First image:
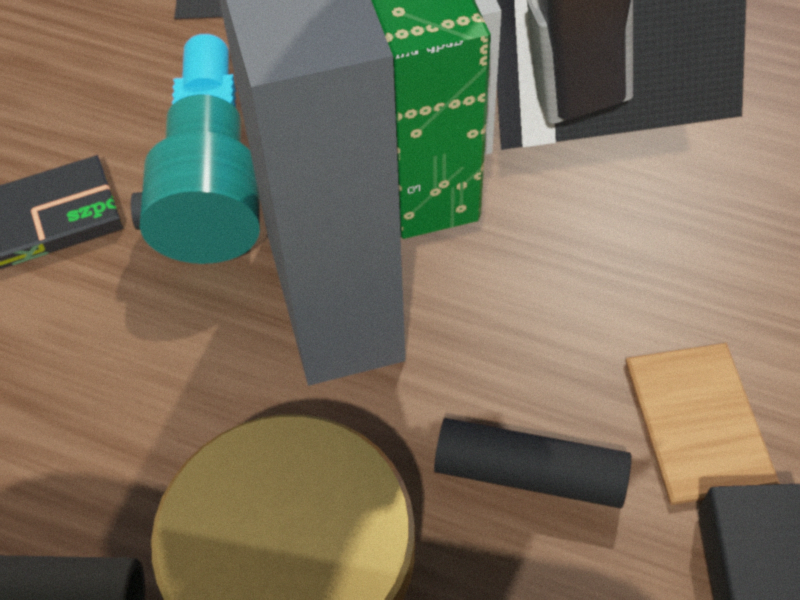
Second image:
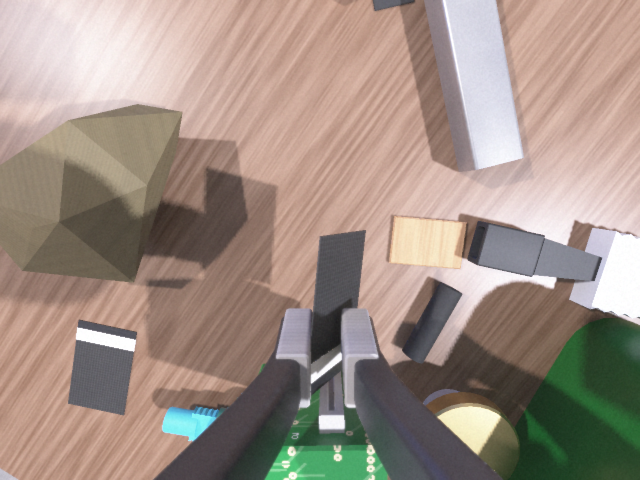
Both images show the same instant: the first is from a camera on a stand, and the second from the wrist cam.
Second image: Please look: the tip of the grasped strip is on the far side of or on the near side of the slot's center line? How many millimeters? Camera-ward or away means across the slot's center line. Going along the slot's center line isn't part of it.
0 mm

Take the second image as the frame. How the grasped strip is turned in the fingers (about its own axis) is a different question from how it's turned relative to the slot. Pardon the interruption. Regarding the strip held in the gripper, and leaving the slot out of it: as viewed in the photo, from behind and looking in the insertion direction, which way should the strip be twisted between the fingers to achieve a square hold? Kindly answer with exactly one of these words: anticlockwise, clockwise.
anticlockwise

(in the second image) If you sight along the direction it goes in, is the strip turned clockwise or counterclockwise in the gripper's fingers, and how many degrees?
Clockwise, 30 degrees

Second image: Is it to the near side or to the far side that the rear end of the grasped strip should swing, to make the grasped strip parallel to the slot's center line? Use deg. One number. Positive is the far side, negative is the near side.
0

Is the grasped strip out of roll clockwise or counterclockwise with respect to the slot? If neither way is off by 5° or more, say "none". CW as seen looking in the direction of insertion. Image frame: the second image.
Clockwise

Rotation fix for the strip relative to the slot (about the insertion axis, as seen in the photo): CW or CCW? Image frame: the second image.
CCW
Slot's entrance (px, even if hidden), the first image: (490, 74)
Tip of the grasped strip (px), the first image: (495, 72)
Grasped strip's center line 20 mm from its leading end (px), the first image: (607, 57)
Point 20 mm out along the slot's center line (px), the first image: (597, 50)
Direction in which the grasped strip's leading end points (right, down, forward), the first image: [-0.99, 0.14, -0.06]
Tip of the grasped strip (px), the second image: (330, 378)
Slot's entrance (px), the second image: (330, 381)
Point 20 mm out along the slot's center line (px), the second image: (329, 318)
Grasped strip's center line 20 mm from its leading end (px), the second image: (337, 315)
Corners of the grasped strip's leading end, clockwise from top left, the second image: (305, 398), (349, 361), (351, 362), (307, 399)
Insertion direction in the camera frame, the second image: [0.03, 0.99, 0.14]
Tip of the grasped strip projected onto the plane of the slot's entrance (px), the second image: (330, 381)
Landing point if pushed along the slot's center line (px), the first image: (490, 73)
